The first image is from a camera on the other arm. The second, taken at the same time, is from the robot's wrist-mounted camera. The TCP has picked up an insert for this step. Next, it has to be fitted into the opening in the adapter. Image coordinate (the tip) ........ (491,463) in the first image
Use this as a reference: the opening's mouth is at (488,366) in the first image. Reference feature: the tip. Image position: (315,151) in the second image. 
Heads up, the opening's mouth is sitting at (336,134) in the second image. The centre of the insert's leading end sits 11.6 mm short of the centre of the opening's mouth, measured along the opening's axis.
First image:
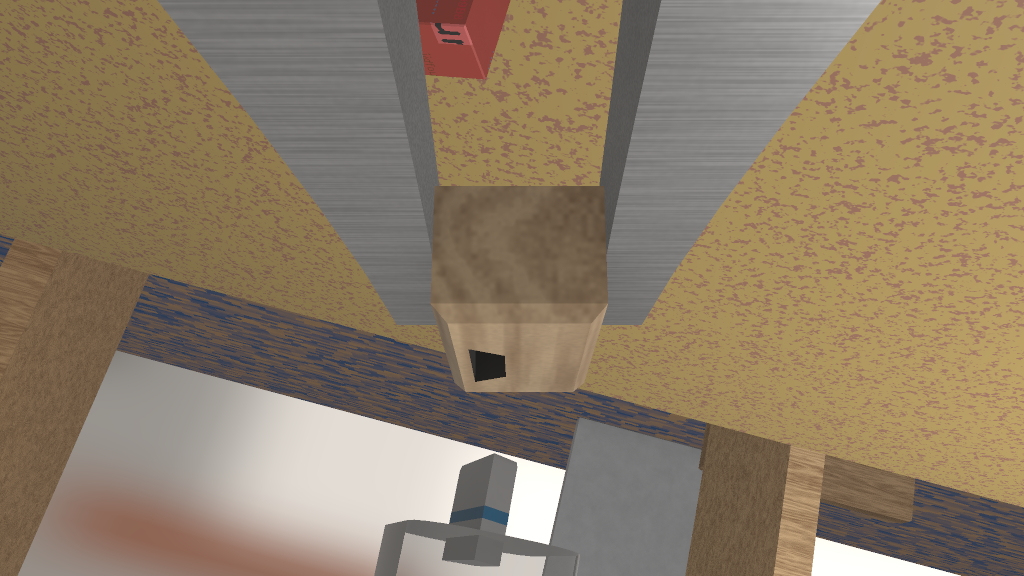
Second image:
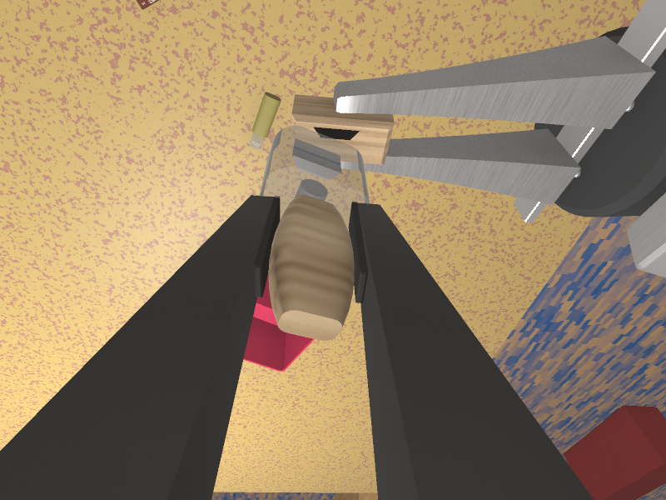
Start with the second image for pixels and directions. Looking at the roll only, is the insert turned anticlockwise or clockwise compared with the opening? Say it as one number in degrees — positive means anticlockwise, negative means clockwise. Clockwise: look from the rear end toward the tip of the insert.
-18

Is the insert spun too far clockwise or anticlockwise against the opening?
clockwise

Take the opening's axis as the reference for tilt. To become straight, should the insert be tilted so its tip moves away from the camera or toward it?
It should be tilted so its tip moves toward the camera.
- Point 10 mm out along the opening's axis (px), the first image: (487,442)
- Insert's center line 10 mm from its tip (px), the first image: (476,538)
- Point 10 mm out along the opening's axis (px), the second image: (335,150)
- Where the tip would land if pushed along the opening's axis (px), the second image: (317,133)
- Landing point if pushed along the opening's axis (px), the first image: (492,379)

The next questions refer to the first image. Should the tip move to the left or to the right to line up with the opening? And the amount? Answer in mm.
0.5 mm left
